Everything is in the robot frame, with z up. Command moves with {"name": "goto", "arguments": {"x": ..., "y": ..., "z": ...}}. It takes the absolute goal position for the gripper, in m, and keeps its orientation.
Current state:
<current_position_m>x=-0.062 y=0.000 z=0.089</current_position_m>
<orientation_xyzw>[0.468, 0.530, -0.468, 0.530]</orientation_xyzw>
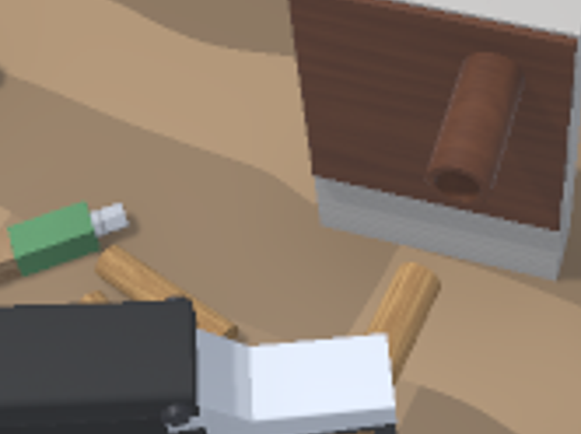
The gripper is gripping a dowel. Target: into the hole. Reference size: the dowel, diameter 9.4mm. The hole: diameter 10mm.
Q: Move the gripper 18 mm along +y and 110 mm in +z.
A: {"name": "goto", "arguments": {"x": -0.062, "y": 0.018, "z": 0.199}}
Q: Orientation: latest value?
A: [0.468, 0.530, -0.468, 0.530]
